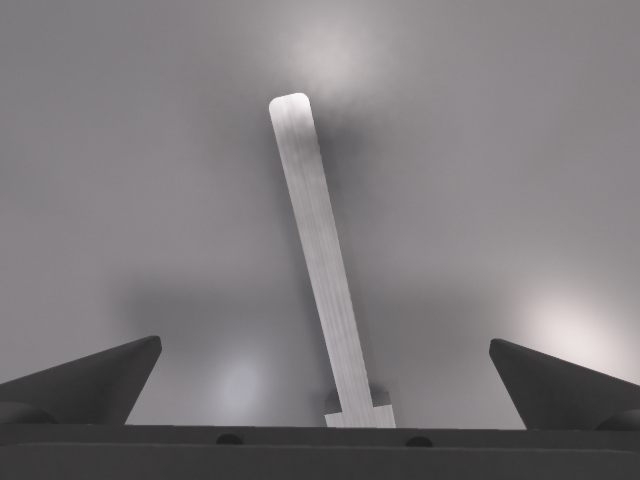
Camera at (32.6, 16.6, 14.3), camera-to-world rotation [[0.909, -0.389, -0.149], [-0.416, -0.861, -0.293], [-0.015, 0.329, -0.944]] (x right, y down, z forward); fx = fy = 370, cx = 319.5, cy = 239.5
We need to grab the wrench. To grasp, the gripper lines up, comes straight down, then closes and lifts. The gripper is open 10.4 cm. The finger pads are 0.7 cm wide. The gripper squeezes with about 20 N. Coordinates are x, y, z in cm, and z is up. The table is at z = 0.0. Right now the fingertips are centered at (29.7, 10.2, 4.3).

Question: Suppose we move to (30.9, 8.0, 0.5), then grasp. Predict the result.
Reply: It's held firmly, and lifts cleanly.

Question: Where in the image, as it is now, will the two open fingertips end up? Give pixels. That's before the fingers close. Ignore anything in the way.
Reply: (249, 322) and (493, 324)

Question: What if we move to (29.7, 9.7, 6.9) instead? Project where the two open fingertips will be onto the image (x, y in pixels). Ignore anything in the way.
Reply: (128, 418) and (538, 423)

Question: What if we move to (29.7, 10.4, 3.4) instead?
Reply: (169, 324) and (477, 326)
